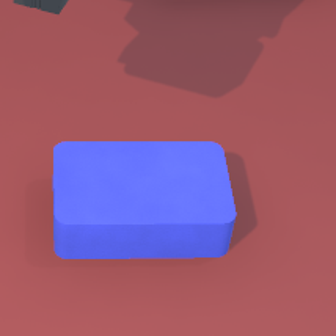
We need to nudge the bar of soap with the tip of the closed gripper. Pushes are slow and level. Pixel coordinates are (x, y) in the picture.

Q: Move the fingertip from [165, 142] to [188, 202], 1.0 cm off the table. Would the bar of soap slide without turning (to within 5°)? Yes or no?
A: No

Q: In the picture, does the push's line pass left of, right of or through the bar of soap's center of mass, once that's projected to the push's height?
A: Right of it

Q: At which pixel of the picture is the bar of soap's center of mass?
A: [140, 198]

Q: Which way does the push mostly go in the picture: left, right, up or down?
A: down
